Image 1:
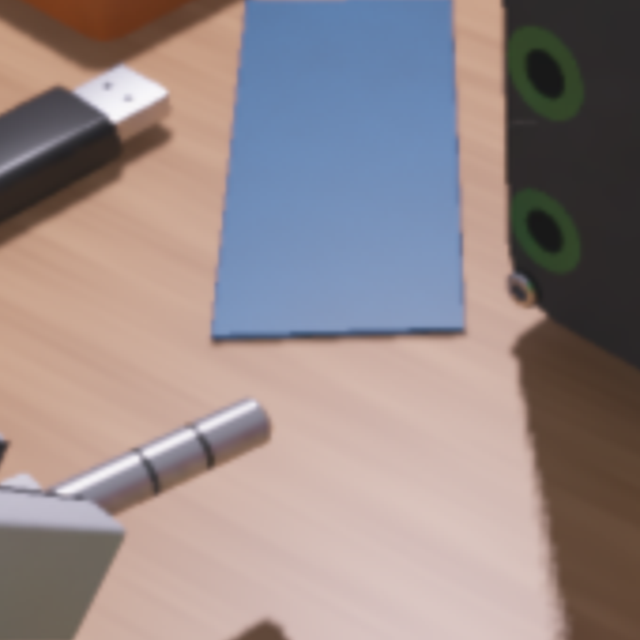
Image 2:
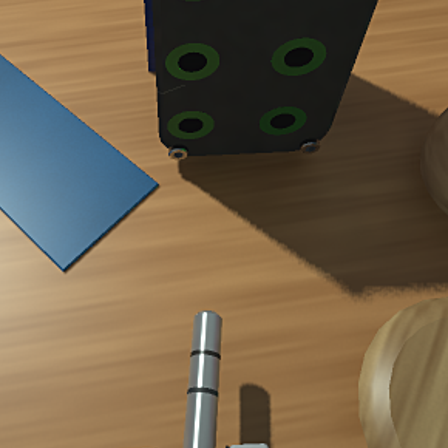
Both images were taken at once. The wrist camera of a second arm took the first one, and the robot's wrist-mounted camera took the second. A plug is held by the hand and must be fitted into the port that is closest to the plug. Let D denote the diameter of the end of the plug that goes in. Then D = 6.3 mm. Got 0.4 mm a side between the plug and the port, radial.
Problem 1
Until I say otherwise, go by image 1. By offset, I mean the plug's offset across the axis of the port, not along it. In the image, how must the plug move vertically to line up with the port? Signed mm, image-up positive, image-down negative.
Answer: -1.6 mm

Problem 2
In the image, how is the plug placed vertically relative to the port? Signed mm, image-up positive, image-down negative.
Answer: +1.6 mm

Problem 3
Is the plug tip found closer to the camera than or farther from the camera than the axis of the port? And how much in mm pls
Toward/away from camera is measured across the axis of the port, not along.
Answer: closer, 2.3 mm

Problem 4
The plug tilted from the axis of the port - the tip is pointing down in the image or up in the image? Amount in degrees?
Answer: down, 9.5 degrees

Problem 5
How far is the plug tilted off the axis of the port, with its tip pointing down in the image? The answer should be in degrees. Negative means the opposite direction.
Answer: +9.5

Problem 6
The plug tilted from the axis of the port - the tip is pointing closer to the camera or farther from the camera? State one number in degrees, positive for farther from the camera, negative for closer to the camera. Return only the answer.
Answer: -2.3
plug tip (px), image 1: [262, 417]
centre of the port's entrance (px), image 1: [545, 231]
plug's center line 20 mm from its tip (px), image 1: [120, 484]
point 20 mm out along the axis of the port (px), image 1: [448, 300]
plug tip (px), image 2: [208, 314]
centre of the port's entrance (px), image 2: [190, 125]
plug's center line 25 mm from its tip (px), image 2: [199, 437]
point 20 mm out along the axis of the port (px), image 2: [195, 187]
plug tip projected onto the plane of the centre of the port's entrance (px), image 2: [191, 119]
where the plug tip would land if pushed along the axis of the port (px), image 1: [546, 216]
